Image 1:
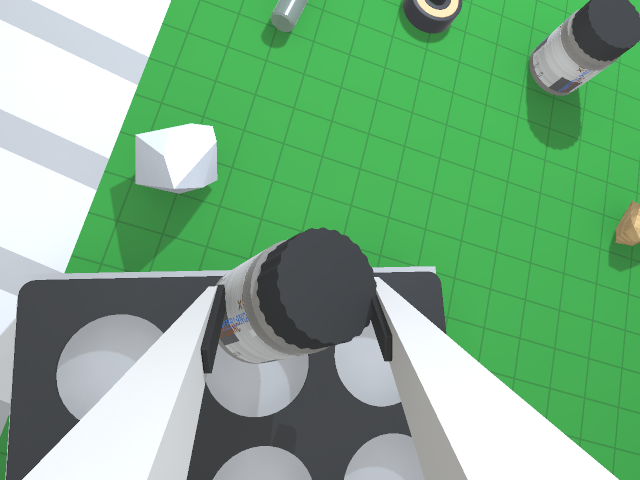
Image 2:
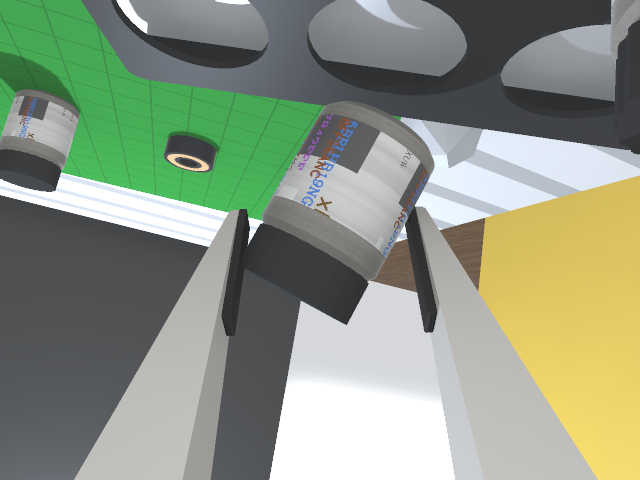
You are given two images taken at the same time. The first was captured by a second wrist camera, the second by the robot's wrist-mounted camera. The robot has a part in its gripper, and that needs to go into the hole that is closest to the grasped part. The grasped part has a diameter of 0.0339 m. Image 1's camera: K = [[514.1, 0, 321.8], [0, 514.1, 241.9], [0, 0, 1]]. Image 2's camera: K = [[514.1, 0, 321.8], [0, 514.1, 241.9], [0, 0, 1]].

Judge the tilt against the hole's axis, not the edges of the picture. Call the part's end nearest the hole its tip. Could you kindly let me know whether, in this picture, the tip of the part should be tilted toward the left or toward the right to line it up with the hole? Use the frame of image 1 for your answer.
The tip should be tilted toward the right.
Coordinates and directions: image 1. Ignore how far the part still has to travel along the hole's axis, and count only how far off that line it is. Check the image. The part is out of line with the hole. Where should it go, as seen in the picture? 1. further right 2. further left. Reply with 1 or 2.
1
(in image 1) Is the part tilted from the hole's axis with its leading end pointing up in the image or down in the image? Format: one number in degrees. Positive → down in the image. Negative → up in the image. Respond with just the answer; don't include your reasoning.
6
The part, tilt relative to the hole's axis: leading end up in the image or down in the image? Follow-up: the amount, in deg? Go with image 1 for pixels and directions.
down, 6°
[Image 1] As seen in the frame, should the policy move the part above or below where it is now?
Below
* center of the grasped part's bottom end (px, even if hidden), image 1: x=253, y=314
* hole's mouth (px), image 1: x=257, y=362
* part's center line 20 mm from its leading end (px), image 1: x=279, y=303
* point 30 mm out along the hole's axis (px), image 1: x=267, y=363
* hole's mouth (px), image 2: x=384, y=50
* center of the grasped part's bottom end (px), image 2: x=380, y=135
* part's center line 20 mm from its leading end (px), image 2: x=345, y=198
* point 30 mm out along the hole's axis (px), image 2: x=367, y=162
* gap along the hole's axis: 14.7 mm
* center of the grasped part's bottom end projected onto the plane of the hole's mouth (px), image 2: x=387, y=87
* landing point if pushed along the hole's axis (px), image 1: x=249, y=317
